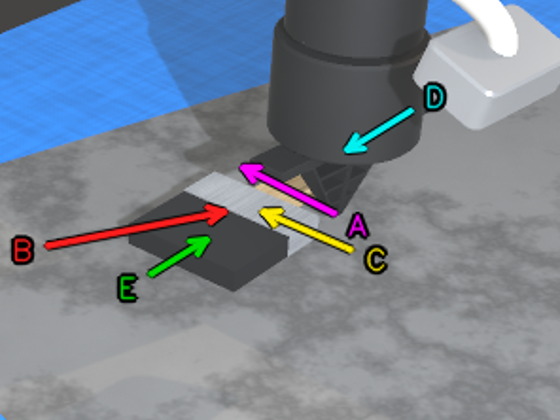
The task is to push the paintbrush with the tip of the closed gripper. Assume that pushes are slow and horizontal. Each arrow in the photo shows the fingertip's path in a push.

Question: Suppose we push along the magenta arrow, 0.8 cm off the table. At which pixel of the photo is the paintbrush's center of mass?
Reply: (259, 207)

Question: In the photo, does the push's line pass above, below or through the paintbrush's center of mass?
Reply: Above it

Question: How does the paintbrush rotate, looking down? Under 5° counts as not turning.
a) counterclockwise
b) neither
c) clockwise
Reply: a
